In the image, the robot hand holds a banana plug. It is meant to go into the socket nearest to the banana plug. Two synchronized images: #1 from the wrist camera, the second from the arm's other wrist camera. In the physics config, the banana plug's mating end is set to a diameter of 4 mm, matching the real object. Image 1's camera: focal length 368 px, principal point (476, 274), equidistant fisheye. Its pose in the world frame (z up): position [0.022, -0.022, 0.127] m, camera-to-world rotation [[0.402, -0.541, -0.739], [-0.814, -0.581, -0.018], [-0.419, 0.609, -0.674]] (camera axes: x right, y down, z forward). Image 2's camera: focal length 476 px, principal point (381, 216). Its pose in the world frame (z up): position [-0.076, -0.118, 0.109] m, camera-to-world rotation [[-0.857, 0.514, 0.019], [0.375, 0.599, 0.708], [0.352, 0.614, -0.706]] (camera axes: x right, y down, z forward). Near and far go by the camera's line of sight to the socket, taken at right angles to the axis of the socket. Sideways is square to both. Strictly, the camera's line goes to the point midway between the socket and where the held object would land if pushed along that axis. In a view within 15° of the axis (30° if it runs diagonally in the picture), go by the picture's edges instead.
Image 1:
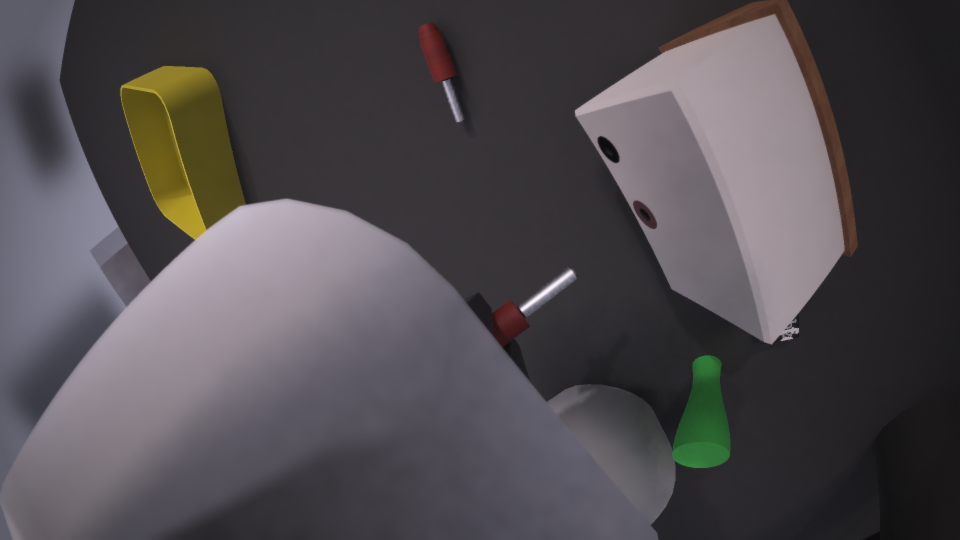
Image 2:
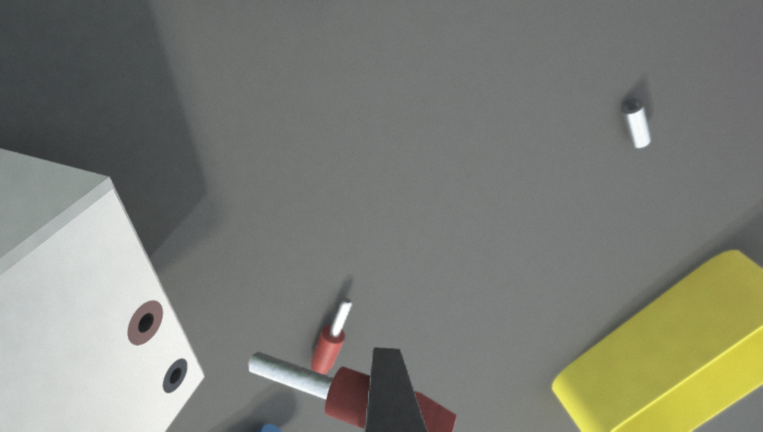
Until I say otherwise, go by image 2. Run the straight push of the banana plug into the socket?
Yes. It's lined up and straight, so slide it straight in.
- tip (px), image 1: (574, 271)
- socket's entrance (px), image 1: (644, 214)
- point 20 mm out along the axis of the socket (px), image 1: (591, 257)
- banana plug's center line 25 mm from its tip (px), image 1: (499, 328)
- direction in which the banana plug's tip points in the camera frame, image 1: [0.79, -0.60, -0.06]
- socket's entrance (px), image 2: (145, 322)
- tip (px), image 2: (252, 360)
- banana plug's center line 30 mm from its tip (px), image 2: (396, 412)
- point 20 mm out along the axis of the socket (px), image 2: (225, 351)
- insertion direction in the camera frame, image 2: [-0.94, -0.23, 0.27]
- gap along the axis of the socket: 26.1 mm
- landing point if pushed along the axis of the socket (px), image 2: (146, 322)
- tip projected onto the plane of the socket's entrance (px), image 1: (644, 214)
